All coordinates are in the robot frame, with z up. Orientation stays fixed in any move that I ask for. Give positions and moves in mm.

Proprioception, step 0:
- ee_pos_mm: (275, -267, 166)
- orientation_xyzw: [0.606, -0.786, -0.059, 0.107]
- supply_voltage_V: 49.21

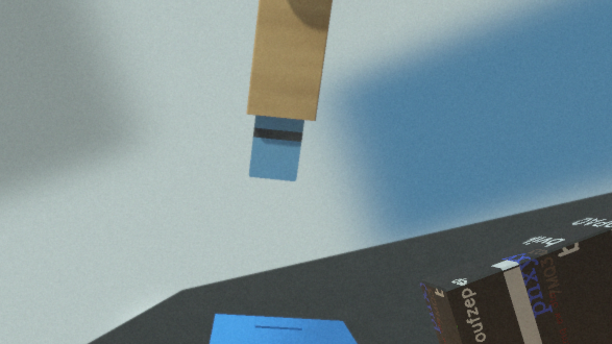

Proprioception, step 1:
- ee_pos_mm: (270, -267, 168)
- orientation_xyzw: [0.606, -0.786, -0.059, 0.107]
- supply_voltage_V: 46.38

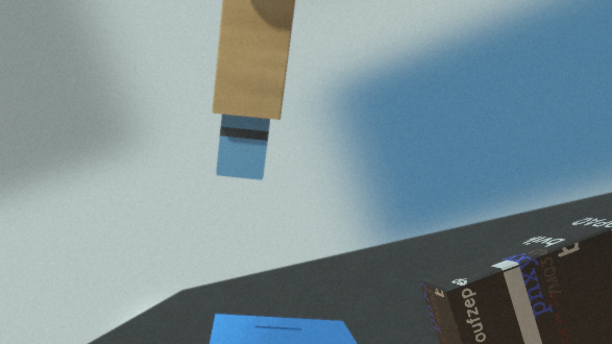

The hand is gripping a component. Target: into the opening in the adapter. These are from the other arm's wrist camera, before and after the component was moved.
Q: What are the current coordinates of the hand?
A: (270, -267, 168)

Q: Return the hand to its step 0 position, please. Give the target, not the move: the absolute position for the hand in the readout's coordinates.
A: (275, -267, 166)

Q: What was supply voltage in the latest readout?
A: 46.38 V
